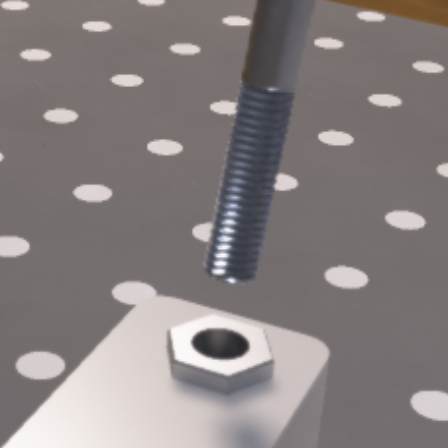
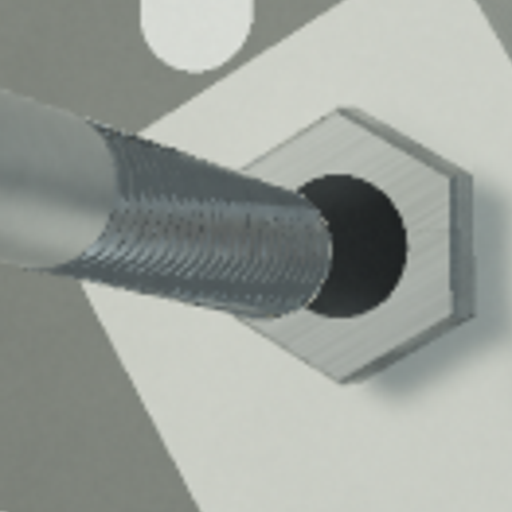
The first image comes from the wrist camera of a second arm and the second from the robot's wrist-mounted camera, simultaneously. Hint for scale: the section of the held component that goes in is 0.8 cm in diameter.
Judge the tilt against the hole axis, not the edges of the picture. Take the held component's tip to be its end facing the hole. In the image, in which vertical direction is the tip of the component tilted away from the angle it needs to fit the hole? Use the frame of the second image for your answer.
Down
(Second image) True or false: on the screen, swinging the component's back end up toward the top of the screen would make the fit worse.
True
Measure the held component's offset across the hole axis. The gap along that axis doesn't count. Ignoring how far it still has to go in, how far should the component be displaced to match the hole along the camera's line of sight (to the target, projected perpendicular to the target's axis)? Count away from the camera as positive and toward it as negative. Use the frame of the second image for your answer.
+1 mm
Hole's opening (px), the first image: [220, 343]
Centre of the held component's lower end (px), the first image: [229, 272]
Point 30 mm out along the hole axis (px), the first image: [236, 164]
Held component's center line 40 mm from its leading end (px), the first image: [284, 7]
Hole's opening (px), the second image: [338, 246]
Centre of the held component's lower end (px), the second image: [269, 253]
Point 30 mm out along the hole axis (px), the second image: [133, 260]
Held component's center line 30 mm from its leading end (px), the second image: [37, 186]
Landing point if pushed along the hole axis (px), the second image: [348, 247]
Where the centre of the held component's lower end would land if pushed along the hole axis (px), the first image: [222, 345]
